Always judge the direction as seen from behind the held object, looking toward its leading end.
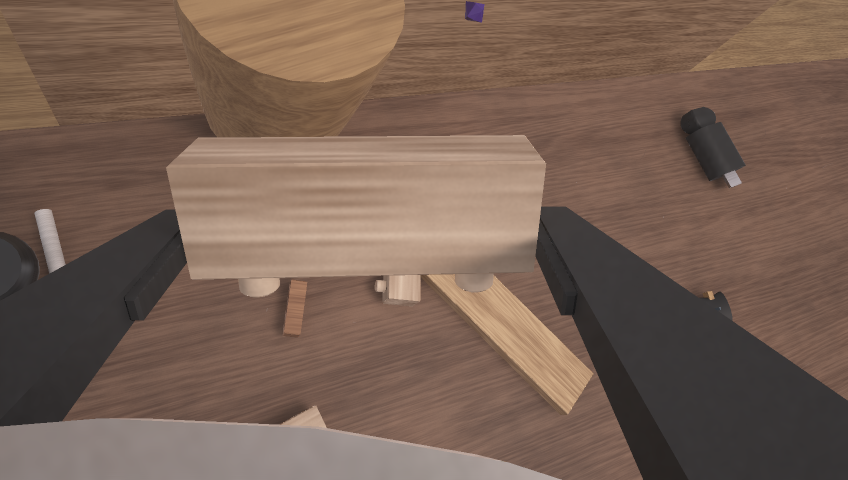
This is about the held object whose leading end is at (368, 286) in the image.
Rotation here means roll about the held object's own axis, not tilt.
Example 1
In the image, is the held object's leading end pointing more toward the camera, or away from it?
away
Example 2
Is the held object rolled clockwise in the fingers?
no
